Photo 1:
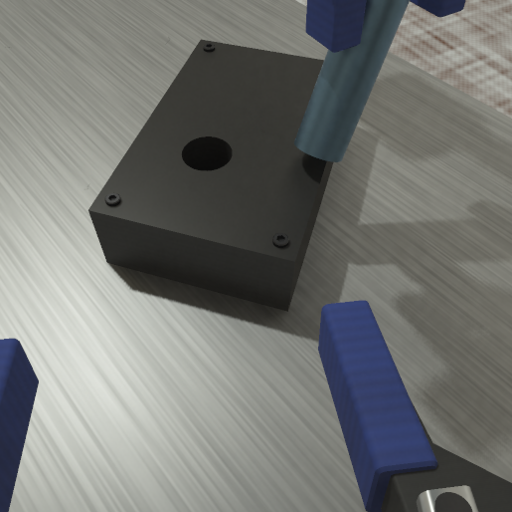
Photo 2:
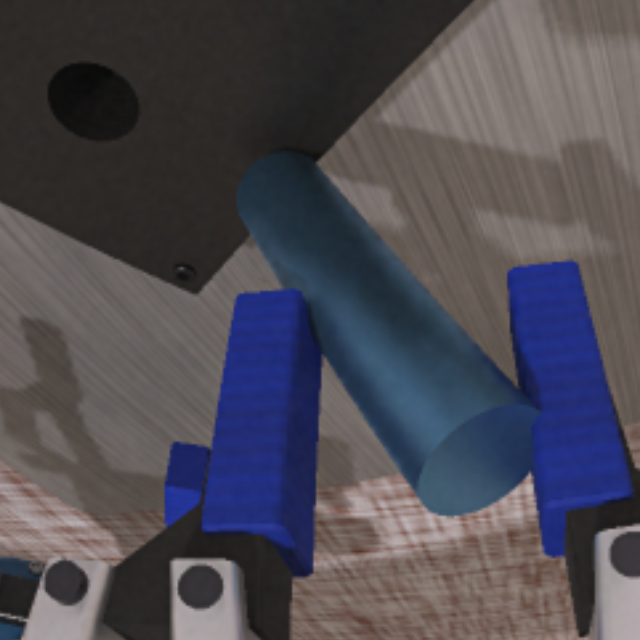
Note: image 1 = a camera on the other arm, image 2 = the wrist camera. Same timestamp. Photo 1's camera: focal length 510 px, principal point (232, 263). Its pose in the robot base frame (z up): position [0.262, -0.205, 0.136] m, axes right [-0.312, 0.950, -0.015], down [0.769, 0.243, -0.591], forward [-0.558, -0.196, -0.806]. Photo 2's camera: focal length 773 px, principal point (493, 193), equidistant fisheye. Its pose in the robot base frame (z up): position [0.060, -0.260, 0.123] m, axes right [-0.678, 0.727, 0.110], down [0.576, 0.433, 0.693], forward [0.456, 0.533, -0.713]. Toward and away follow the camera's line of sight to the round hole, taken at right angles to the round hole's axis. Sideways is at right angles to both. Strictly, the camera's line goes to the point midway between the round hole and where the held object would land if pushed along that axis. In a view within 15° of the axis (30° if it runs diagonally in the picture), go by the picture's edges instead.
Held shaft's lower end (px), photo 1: (318, 151)
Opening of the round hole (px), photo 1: (207, 153)
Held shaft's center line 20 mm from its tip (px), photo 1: (343, 85)
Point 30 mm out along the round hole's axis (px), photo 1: (200, 68)
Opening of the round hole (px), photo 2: (92, 103)
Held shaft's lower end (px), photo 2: (281, 194)
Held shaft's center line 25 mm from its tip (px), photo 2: (335, 269)
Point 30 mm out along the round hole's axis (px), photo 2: (36, 239)
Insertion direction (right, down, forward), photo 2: [-0.11, -0.69, 0.71]
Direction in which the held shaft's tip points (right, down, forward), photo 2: [-0.52, -0.42, 0.74]
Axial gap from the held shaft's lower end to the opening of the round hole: 4.8 mm
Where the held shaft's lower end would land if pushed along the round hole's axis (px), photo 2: (284, 174)
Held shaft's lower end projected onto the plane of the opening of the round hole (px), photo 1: (316, 162)
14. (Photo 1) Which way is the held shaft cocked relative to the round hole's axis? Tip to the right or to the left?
Left
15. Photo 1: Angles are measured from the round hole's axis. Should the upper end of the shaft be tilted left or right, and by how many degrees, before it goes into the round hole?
Left, 16 degrees
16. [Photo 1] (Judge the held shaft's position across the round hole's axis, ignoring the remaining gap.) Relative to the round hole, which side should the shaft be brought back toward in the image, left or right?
Left
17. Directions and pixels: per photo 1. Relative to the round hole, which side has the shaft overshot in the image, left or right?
Right
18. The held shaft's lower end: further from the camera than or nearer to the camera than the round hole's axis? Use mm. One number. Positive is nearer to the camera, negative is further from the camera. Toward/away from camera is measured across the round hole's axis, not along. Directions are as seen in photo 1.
2.9
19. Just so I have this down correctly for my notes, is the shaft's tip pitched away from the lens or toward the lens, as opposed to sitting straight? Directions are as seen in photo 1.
Toward
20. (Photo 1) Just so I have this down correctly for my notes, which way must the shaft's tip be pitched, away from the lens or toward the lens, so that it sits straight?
Away
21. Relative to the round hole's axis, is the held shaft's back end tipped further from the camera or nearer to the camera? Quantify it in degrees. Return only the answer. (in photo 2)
24° nearer
